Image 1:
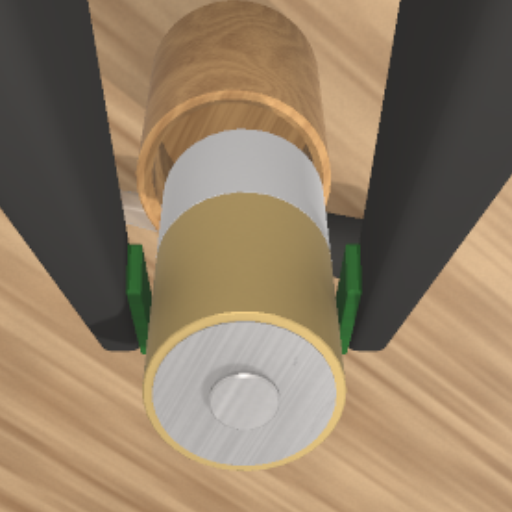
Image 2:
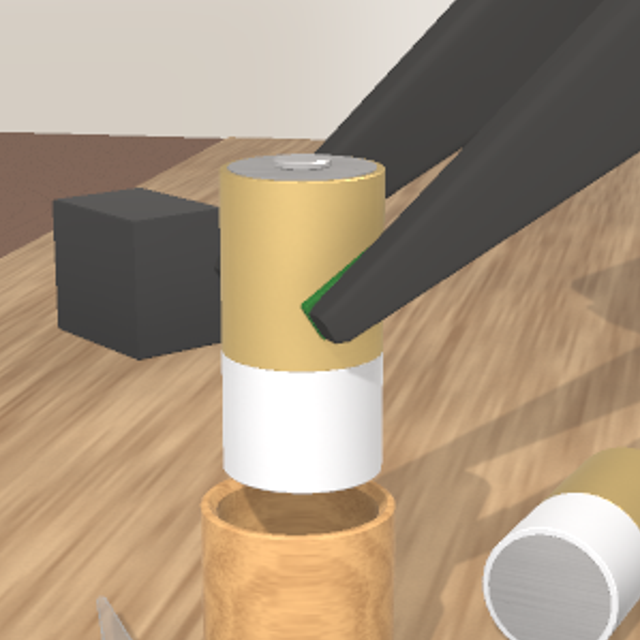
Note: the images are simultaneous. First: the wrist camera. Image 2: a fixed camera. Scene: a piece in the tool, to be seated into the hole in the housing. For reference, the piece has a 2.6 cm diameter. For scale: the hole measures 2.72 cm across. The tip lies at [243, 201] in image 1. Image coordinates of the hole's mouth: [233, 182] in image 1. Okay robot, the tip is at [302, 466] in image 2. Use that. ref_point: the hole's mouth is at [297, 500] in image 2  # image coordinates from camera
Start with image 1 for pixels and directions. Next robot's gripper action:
Shift the piece 1.6 mm left. Then push it straight in.
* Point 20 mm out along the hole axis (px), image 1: [232, 246]
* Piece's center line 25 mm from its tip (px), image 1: [243, 287]
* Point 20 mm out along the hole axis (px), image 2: [297, 386]
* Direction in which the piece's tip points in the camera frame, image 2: [0.01, 0.96, 0.27]
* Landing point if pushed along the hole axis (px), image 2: [302, 503]
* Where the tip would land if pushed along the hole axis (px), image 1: [243, 182]
